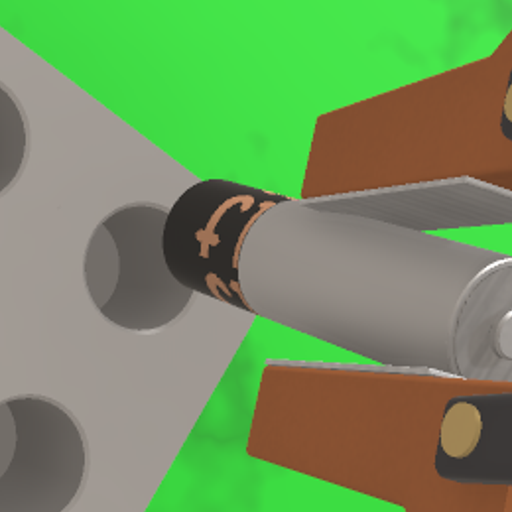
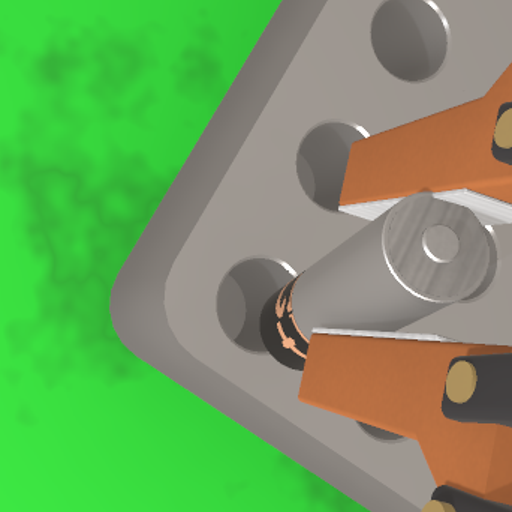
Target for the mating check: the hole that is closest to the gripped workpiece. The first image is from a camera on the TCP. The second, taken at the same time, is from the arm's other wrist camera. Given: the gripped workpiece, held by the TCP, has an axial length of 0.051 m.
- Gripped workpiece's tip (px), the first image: (209, 234)
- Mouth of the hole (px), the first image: (143, 268)
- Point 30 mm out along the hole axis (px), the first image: (257, 271)
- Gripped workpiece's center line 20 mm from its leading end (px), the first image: (309, 267)
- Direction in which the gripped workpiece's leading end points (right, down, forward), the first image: [-0.45, -0.18, 0.88]
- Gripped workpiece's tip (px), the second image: (300, 328)
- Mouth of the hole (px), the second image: (262, 304)
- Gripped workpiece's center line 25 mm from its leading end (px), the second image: (359, 292)
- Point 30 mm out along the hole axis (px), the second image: (345, 298)
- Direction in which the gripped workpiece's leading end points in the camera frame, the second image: [-0.19, 0.29, 0.94]
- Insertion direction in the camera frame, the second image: [-0.30, 0.10, 0.95]
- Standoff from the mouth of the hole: 16 mm
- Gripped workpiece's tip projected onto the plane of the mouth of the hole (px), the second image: (258, 329)
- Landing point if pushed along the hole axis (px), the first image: (150, 235)
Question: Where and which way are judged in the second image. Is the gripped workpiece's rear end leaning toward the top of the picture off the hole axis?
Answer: Yes
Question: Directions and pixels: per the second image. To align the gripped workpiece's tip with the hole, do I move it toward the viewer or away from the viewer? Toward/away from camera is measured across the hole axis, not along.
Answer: Away
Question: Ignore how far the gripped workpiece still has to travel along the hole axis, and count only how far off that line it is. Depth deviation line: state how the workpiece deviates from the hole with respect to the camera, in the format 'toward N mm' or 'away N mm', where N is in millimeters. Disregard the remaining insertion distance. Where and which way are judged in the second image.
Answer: toward 1 mm
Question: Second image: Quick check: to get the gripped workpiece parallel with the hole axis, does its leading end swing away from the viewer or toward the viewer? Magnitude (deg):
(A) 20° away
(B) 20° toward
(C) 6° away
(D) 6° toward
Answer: D
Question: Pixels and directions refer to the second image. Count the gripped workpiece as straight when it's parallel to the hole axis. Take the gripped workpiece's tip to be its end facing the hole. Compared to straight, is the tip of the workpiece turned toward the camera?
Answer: No
